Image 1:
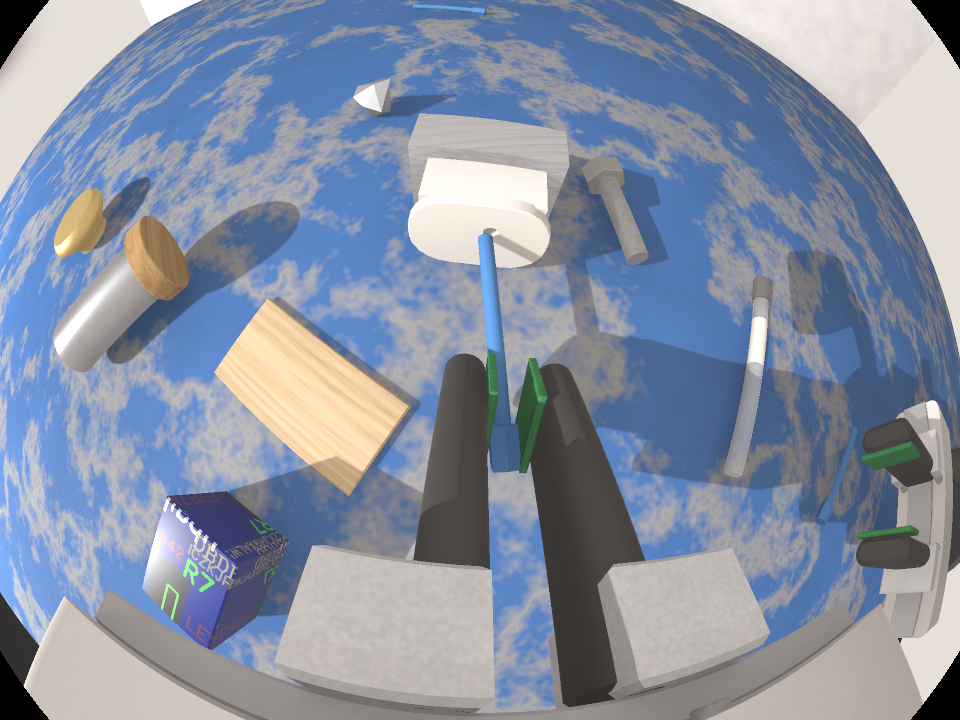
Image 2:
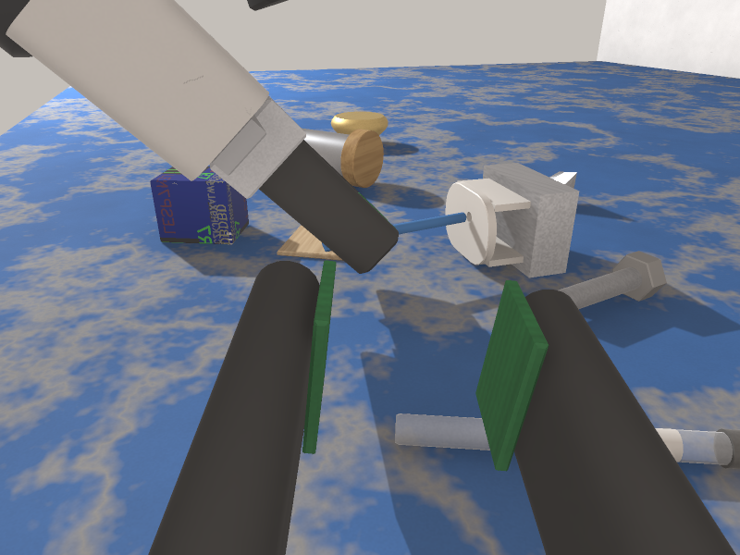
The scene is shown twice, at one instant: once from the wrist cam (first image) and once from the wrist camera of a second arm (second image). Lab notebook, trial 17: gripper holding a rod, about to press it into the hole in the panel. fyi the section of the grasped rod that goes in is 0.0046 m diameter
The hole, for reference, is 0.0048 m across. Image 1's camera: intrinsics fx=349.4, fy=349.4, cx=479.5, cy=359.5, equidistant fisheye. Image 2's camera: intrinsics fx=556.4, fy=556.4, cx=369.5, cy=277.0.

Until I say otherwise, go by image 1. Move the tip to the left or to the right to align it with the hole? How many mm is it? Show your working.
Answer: Tip at (485, 236), hole at (490, 232)
Gap along the axis ≈ 1.7 mm
Pushed straight in, it lands at (485, 232)
Its miss has a component of 5.1 px to the left
Scale that way ≈ 3.27 px/mm
Offset = 5.1 / 3.27 = 1.6 mm
Answer: 1.6 mm right
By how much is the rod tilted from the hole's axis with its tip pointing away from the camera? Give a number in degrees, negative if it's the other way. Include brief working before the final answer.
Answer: If it were straight, the rod would be seen about 54° from end-on
It's seen about 55° from end-on
Its rear end leans 55 - 54 = 1° further from the camera, so its tip points nearer to the camera
Answer: -1
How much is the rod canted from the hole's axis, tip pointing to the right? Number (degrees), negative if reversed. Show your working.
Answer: Tip at (485, 236)
50 mm back along its center line: (500, 402)
If it were straight, that would be at (469, 401)
The difference has a component of 31.5 px to the right
At about 3.94 px/mm, that's 31.5 / 3.94 = 8.0 mm
Its rear end leans asin(8.0 / 50) = 9° that way, so its tip points to the left
Answer: -9
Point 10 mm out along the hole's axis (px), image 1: (488, 259)
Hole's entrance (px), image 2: (469, 217)
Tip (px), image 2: (464, 217)
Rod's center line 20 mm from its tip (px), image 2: (426, 224)
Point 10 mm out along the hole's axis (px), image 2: (448, 219)
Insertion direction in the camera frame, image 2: [0.96, -0.13, 0.26]
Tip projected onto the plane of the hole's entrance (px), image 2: (467, 216)
